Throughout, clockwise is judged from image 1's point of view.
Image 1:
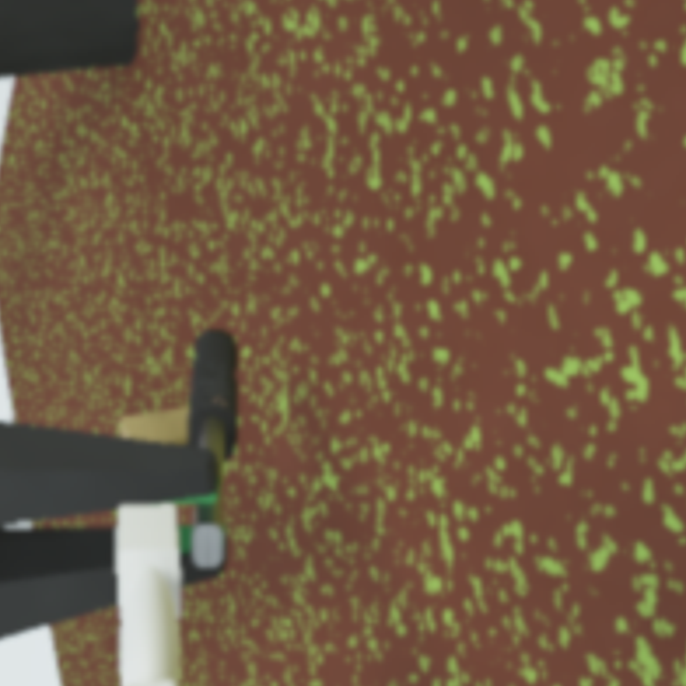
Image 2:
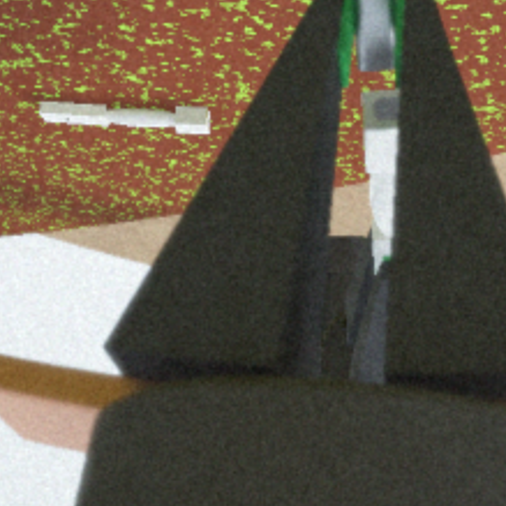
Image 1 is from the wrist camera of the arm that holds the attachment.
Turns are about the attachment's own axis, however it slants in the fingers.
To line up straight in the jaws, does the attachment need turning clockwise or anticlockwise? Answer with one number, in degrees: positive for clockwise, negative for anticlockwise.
0
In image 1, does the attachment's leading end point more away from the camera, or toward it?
away
